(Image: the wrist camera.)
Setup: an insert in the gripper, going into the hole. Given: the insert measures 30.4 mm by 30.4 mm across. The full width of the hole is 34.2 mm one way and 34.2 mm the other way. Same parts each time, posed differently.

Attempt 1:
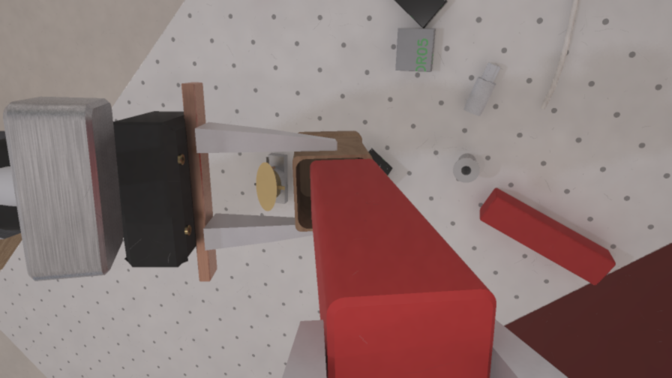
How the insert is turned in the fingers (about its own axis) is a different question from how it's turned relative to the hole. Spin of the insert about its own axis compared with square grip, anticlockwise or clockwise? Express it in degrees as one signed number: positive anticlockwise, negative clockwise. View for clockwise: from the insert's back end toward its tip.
0

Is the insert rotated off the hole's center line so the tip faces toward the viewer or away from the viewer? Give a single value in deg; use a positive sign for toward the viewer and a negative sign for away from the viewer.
-1

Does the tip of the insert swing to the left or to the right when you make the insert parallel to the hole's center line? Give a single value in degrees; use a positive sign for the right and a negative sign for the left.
2

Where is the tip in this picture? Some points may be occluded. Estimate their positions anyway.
(343, 191)

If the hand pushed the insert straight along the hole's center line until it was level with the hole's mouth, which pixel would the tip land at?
(343, 190)

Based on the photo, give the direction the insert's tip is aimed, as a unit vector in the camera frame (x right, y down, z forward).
[-0.09, -0.25, 0.96]

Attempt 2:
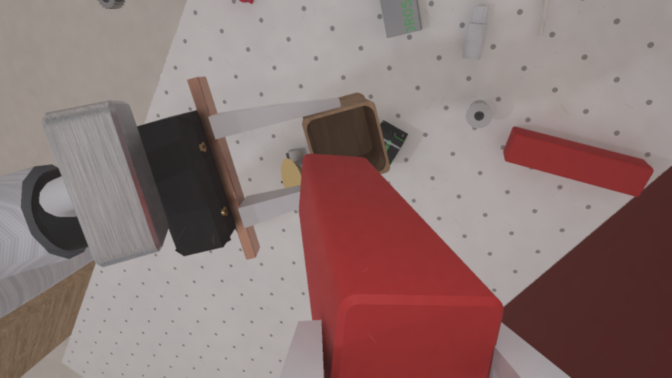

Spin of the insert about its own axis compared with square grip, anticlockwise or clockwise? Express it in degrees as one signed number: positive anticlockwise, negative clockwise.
-6

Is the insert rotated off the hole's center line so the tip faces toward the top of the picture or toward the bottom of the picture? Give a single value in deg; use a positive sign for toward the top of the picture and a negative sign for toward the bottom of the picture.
1

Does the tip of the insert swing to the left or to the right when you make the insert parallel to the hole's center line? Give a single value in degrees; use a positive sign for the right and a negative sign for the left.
4

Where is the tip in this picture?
(333, 186)

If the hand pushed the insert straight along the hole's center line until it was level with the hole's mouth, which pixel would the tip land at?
(331, 178)

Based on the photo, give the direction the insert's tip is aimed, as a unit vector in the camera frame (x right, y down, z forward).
[-0.13, -0.27, 0.95]

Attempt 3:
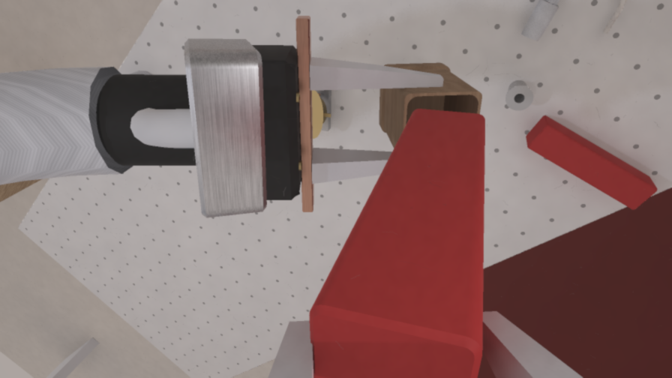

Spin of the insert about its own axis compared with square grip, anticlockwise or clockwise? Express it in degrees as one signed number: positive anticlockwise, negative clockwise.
0

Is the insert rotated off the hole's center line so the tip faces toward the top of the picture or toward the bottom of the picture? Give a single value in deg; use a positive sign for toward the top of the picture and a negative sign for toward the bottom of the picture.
1

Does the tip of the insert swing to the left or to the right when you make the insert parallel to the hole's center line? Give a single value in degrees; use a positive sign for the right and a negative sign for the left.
-21

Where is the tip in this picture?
(444, 144)

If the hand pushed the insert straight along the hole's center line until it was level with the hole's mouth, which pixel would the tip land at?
(431, 127)

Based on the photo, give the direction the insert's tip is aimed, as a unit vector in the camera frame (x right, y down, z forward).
[0.30, -0.44, 0.85]

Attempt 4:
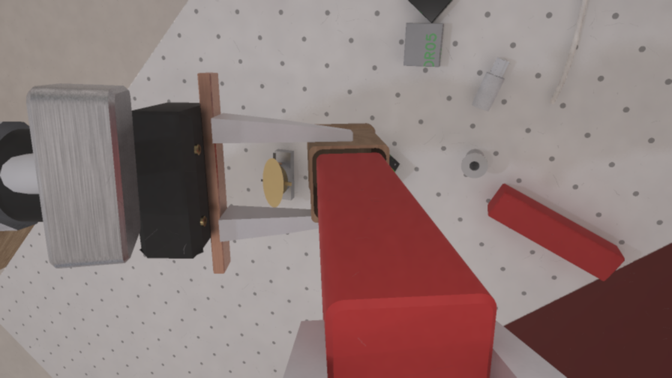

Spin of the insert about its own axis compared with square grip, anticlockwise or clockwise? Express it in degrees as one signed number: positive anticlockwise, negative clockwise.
0

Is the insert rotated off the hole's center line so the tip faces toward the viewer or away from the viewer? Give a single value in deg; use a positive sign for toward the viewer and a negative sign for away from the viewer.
0

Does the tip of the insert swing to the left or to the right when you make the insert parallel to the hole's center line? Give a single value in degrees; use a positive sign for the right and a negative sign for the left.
0

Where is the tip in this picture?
(349, 184)

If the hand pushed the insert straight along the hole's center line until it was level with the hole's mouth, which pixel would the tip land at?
(349, 184)

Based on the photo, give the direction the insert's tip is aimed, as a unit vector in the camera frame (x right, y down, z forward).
[-0.07, -0.28, 0.96]

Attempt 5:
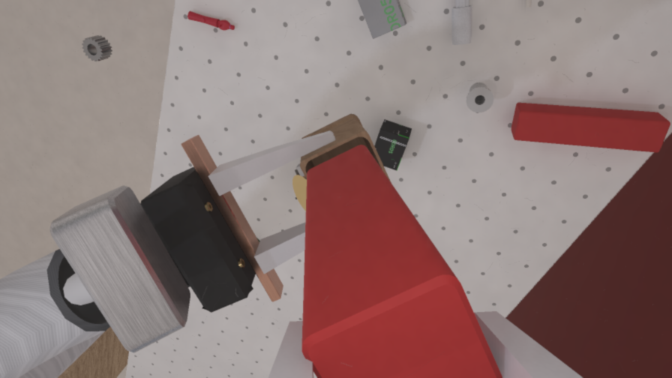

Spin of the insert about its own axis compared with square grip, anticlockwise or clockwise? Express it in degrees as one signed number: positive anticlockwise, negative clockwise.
25

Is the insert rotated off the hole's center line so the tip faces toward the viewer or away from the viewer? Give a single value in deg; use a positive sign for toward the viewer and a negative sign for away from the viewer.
0

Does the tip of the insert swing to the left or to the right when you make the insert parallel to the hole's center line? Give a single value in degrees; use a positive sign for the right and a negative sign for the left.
0

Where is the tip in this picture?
(348, 185)

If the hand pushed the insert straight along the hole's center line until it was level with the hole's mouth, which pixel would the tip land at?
(346, 178)

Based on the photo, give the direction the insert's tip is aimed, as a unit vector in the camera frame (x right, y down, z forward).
[-0.07, -0.28, 0.96]

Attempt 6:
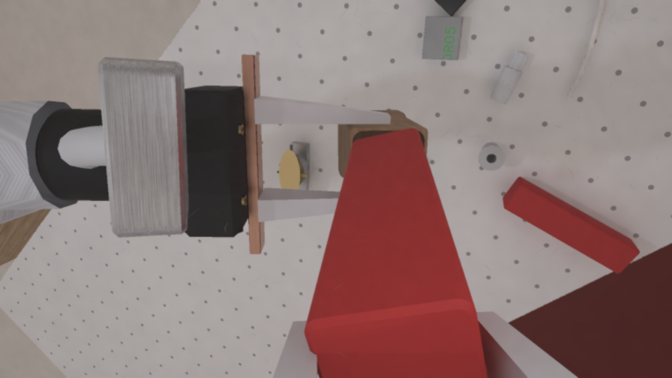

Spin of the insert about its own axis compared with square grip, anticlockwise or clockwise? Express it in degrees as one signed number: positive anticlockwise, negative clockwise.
14

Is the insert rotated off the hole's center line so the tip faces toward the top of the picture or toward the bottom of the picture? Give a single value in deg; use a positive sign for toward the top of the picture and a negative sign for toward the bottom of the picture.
5

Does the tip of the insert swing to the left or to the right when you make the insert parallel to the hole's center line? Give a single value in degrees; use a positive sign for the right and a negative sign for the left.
-9

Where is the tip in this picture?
(390, 164)

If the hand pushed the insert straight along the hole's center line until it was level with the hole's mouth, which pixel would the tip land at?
(387, 161)

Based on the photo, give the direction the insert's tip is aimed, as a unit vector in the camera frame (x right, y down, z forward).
[0.10, -0.36, 0.93]

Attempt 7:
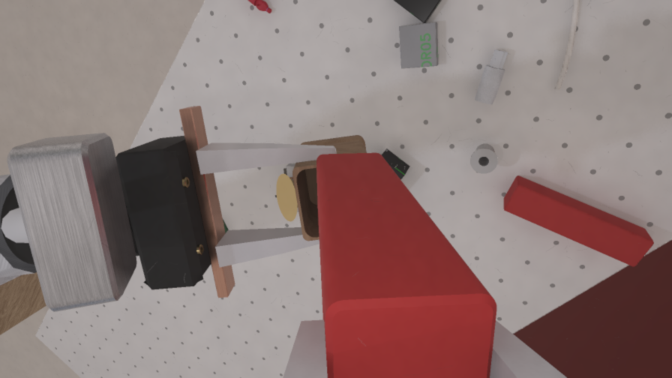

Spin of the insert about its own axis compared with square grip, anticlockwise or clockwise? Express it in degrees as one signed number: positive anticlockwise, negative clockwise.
0

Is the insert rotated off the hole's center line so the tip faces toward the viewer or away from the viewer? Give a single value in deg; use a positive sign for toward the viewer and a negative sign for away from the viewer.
1

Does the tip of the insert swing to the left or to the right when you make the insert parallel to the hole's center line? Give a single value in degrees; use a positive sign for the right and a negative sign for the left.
3

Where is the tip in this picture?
(349, 184)

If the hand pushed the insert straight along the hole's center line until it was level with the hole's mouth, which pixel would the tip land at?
(349, 184)

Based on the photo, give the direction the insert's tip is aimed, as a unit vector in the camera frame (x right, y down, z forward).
[-0.07, -0.28, 0.96]

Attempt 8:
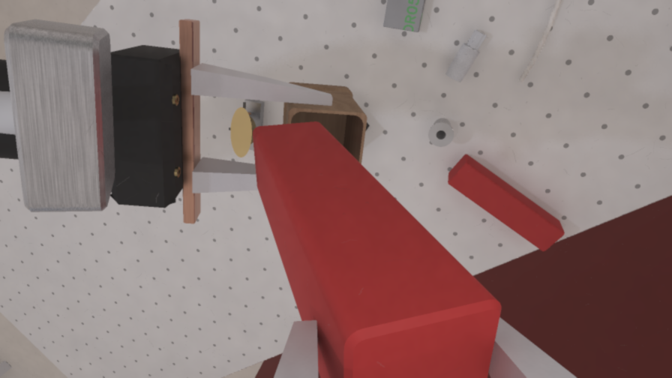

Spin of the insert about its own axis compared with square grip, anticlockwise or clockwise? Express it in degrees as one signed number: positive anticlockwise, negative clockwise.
0

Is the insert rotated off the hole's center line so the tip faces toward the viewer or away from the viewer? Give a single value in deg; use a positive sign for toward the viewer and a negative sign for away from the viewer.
2

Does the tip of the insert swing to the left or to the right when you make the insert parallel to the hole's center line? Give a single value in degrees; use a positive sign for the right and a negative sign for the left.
10

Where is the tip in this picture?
(289, 156)

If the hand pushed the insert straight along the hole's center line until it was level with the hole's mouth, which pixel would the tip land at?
(288, 146)

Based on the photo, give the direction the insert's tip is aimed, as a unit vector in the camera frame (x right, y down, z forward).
[-0.30, -0.40, 0.87]
